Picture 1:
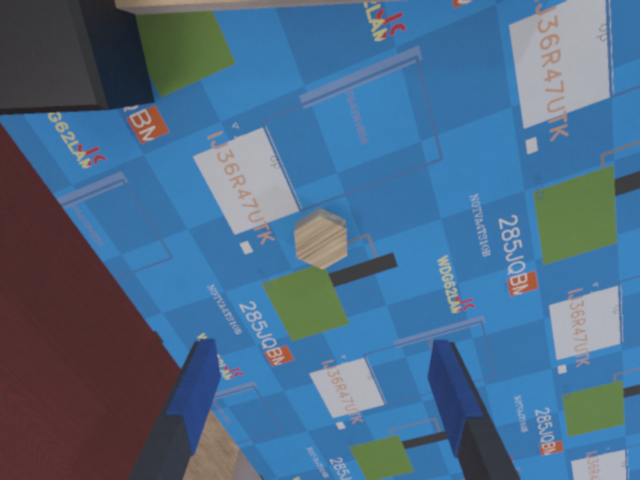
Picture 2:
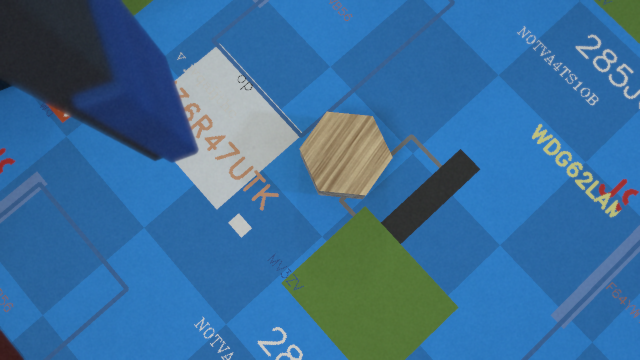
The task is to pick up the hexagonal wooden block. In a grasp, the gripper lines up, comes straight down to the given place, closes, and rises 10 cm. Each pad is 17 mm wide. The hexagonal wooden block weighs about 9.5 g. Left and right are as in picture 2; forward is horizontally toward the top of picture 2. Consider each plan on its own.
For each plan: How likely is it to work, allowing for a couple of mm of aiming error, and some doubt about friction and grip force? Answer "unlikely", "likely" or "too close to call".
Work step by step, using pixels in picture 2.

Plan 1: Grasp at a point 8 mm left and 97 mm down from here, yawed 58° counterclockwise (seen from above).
Open fingertips: (310, 244) and (347, 46)
Their height above the table: 25 mm
Way in: clear.
Between the pads: nothing. They close 9 mm short of it.
Answer: unlikely

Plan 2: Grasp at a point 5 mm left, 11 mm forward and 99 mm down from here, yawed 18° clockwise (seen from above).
Open fingertips: (237, 123) and (439, 111)
Their height above the table: 23 mm
Way in: clear.
Between the pads: nothing. They close 7 mm short of it.
Answer: unlikely
